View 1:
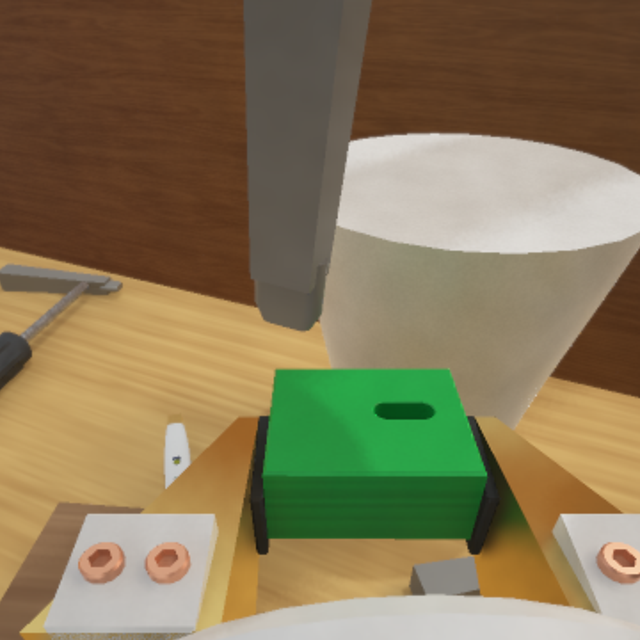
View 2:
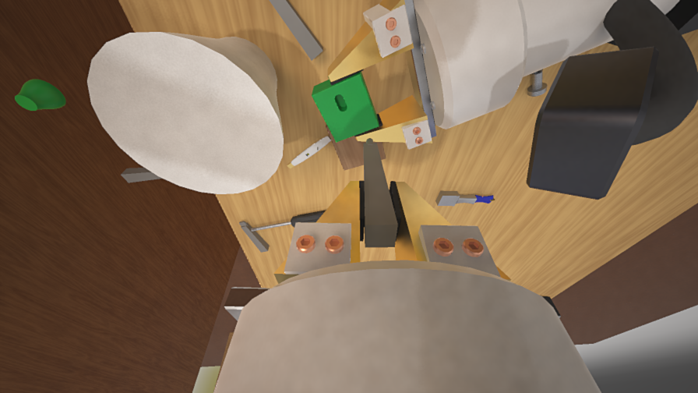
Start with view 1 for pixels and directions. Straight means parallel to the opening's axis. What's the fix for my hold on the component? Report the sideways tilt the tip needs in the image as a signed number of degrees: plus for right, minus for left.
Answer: 5.8°

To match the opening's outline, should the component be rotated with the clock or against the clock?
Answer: against

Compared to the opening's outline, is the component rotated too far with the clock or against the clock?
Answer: with

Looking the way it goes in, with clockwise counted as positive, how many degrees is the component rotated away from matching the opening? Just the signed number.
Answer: +20.4

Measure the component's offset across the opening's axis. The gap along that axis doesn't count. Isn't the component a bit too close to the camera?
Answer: Yes

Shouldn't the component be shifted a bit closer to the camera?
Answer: No

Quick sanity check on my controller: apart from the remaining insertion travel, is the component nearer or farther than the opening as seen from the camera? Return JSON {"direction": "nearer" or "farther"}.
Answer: {"direction": "nearer"}

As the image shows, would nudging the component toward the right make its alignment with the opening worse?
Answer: No
